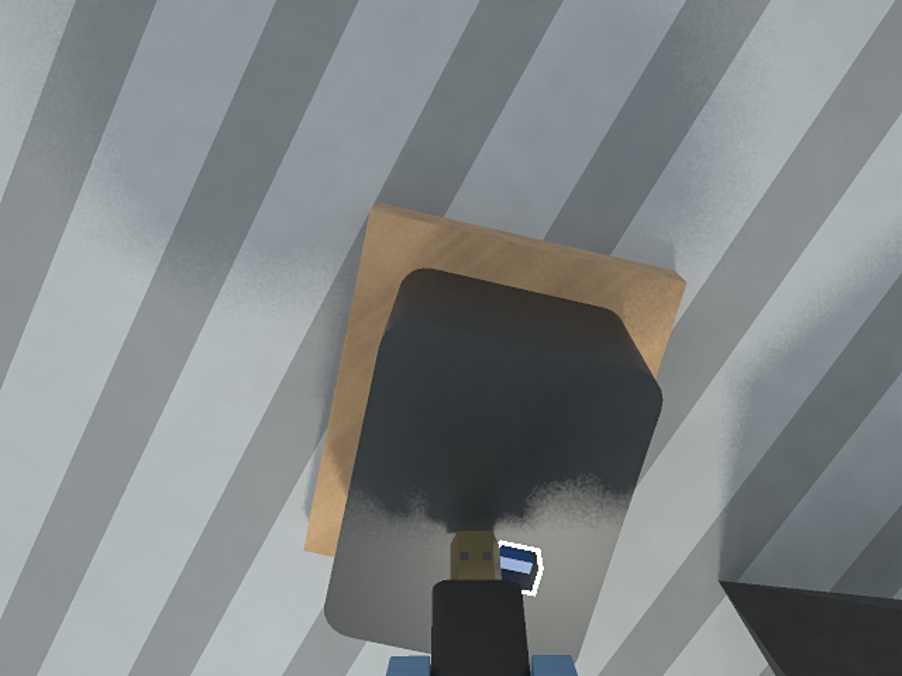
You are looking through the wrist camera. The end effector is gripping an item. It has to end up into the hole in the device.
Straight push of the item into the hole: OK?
Not yet. Swing the item's rear end 13° to the near side, pivoting on its tip. Turn it 13° clockwise, as seen from its rear end. Move the item 6 mm right and 8 mm to the far side. Then slide it straight in.
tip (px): [474, 546]
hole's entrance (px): [513, 567]
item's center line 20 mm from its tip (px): [478, 648]
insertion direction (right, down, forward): [0.03, -0.31, 0.95]
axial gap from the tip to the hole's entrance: 5 mm
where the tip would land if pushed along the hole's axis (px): [474, 528]
